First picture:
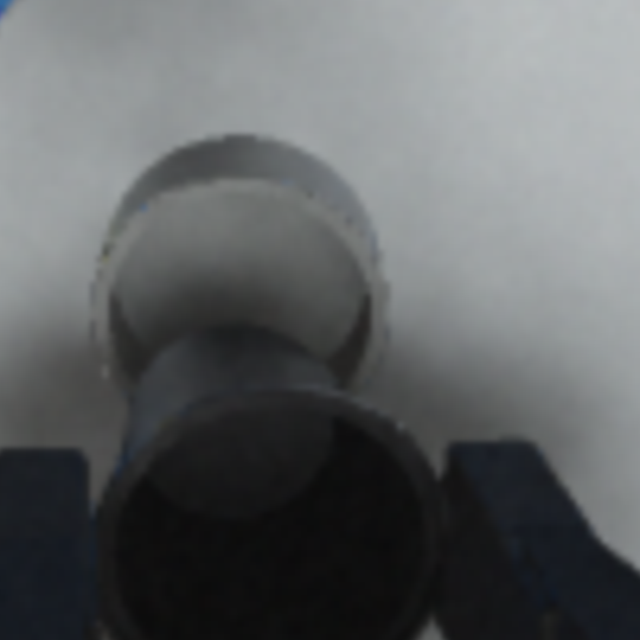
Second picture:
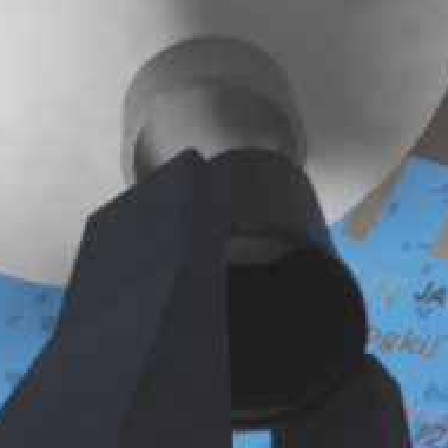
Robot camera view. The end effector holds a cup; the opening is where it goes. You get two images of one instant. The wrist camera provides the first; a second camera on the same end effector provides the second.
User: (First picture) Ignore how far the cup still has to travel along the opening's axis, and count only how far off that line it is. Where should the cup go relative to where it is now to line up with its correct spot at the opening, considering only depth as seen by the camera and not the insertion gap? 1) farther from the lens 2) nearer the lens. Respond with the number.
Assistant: 2
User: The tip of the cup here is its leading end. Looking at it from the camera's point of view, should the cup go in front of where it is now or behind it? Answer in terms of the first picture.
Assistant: front
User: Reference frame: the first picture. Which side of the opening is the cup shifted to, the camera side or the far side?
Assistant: The far side, 4.8 mm.
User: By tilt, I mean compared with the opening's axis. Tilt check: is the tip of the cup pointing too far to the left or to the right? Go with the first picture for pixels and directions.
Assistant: left
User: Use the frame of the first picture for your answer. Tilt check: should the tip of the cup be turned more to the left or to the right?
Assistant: right
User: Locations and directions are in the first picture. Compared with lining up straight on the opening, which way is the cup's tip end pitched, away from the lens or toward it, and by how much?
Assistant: Away from the lens, 4°
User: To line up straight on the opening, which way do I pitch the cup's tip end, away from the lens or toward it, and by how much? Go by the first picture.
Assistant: Toward the lens, 4°
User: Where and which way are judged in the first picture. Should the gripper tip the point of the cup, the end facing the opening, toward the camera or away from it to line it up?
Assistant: Toward the camera
